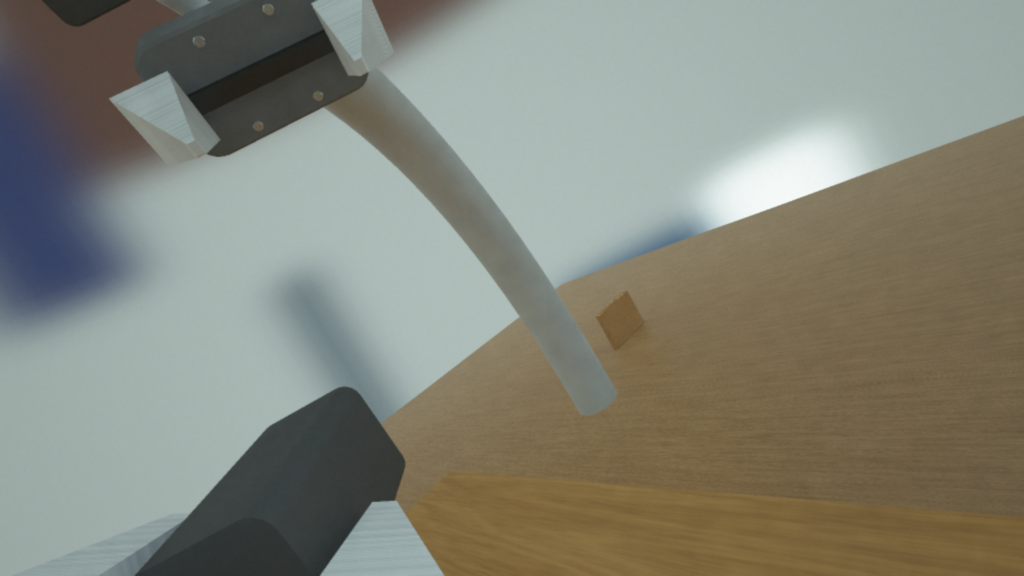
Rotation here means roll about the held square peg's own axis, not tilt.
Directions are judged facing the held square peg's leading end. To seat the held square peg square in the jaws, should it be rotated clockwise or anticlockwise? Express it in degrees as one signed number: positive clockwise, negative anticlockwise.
-27
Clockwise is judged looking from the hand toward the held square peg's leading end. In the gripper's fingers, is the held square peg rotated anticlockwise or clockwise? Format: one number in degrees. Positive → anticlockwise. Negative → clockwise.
27
